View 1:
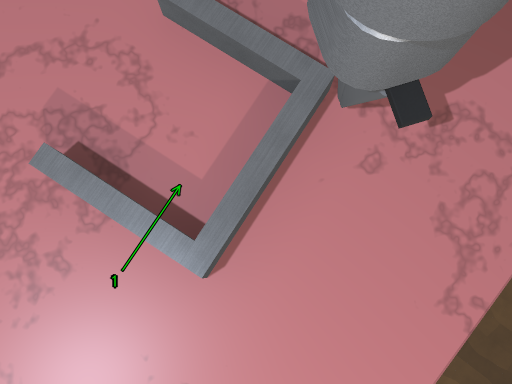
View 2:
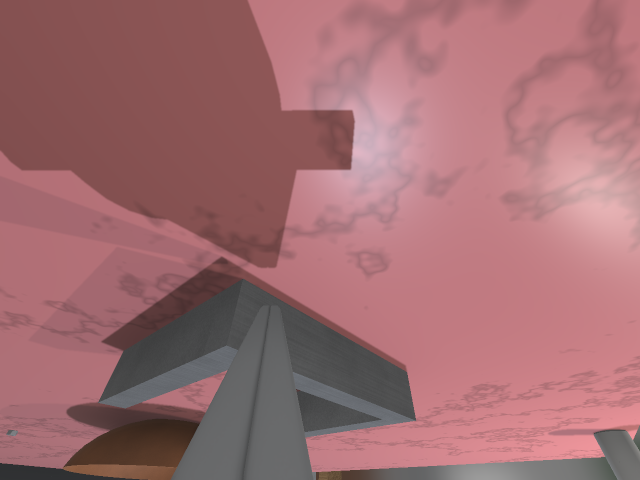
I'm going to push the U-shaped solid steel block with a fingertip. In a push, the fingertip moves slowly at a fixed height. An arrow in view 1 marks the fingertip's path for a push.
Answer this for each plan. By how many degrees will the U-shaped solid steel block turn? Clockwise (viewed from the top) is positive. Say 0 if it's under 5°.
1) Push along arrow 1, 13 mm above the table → 0
